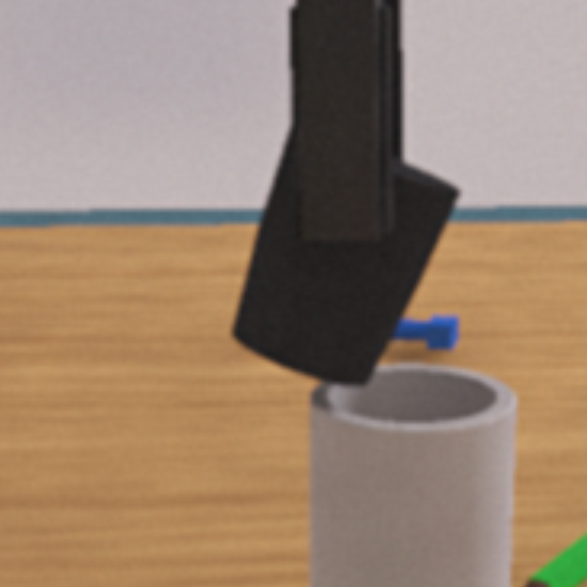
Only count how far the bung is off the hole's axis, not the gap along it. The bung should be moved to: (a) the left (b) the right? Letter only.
b

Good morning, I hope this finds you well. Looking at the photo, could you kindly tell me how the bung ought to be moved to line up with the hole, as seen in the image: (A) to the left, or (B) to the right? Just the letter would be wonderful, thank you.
B

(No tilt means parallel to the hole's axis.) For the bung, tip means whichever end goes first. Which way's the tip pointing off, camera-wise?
Toward the camera.

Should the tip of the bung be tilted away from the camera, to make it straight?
Yes

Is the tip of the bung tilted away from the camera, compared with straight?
No

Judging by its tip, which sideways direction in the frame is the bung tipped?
Left

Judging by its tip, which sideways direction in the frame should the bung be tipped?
Right
